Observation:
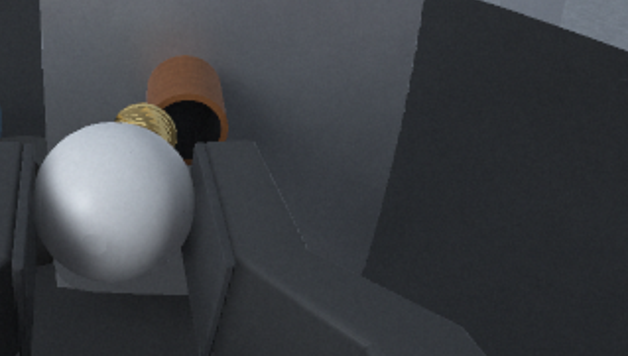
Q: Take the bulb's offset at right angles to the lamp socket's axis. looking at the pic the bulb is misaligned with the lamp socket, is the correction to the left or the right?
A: to the right
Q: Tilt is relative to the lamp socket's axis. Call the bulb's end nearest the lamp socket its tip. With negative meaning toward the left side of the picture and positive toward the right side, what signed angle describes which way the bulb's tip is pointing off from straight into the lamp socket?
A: +8°
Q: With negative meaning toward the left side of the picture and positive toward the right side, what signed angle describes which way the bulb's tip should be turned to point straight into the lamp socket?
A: -8°
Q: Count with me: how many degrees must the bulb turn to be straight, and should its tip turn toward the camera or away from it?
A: 8 degrees, toward the camera.
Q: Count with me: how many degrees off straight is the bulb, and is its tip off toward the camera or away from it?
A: 8 degrees, away from the camera.
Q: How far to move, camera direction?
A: 1.4 mm away from the camera.
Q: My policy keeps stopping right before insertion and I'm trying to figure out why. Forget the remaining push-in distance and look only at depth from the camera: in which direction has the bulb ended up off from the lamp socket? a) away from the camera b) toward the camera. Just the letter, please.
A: b
